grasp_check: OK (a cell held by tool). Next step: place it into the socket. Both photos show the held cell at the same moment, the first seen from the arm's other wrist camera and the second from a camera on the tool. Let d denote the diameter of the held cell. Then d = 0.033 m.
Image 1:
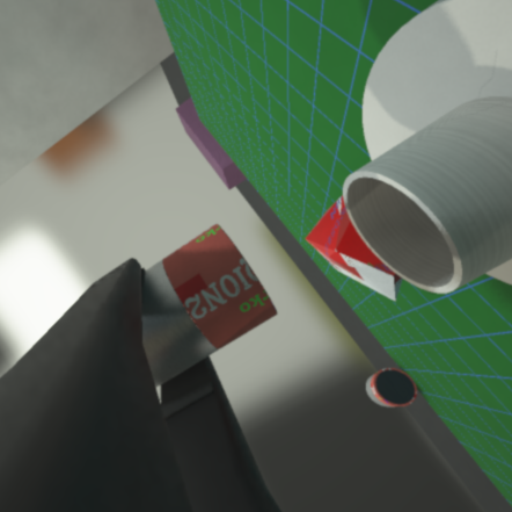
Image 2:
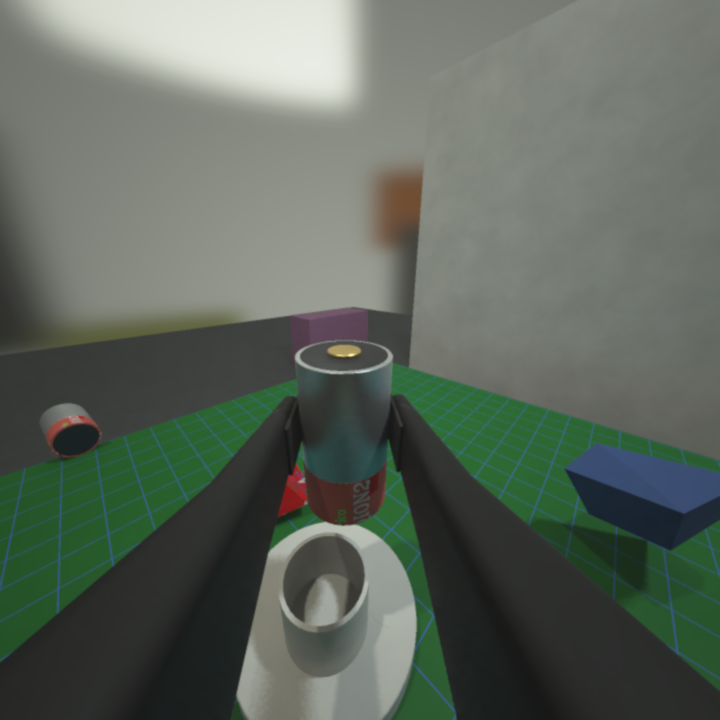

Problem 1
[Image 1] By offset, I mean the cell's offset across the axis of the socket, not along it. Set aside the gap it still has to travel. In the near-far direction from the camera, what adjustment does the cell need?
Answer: Move it nearer the camera.
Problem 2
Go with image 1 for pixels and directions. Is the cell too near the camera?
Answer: No
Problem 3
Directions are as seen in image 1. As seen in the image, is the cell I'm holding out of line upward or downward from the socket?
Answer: upward
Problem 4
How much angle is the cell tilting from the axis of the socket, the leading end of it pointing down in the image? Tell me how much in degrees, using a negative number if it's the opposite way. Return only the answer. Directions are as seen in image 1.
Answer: -1
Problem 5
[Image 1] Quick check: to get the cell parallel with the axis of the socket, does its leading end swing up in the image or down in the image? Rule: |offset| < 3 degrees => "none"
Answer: none
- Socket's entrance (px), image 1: (392, 232)
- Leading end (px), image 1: (246, 267)
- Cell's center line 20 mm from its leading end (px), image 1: (192, 301)
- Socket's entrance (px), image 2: (324, 574)
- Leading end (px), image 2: (346, 489)
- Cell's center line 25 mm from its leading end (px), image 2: (345, 440)
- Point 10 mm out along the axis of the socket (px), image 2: (323, 558)
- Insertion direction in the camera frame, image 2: [-0.01, 0.94, 0.33]
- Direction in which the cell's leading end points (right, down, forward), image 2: [-0.01, 0.94, 0.35]
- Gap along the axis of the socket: 37.7 mm
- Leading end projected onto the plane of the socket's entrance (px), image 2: (346, 552)
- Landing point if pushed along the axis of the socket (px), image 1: (358, 197)
